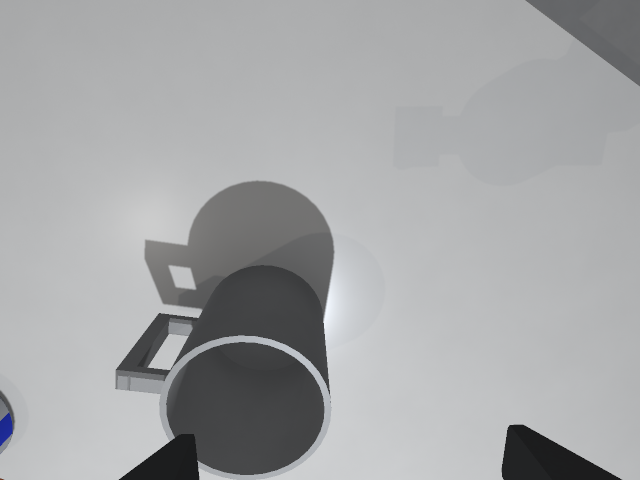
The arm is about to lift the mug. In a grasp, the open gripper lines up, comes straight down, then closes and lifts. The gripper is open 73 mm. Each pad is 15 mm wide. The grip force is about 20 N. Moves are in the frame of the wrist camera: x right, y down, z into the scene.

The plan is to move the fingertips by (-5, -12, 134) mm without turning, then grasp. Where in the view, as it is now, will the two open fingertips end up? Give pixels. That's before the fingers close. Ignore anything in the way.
(259, 309) and (388, 307)

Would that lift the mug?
No

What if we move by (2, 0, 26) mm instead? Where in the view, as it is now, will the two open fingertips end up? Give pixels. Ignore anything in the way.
(231, 411) and (472, 404)
